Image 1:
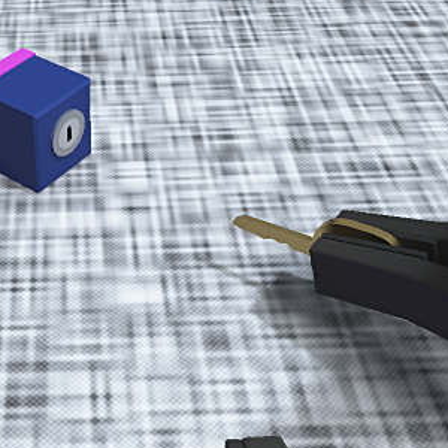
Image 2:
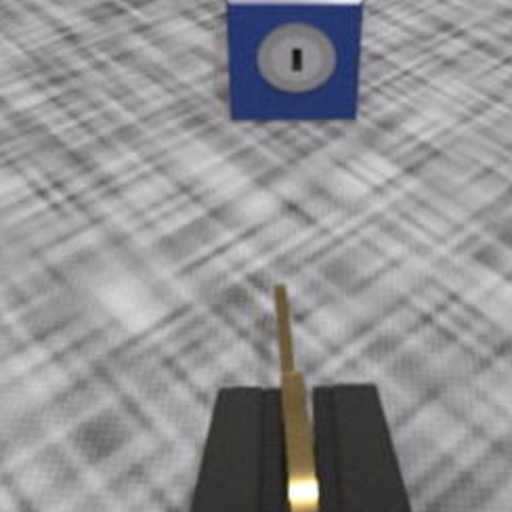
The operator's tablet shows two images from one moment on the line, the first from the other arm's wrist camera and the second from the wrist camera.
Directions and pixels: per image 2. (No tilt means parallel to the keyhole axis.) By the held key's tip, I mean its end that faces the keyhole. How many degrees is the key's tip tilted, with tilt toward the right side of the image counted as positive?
-3.6°
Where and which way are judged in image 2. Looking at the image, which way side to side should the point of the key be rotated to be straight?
Right
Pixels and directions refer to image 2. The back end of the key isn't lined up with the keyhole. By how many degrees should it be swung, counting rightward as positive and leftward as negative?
-3.6°
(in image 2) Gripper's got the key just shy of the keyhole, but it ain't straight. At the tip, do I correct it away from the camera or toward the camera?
Toward
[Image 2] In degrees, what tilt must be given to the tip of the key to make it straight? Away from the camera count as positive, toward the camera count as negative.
-5.4°
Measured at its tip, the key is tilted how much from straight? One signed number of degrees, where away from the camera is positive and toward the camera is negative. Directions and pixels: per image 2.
+5.4°
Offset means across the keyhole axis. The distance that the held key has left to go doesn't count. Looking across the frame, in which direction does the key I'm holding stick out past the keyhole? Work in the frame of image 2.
To the left.
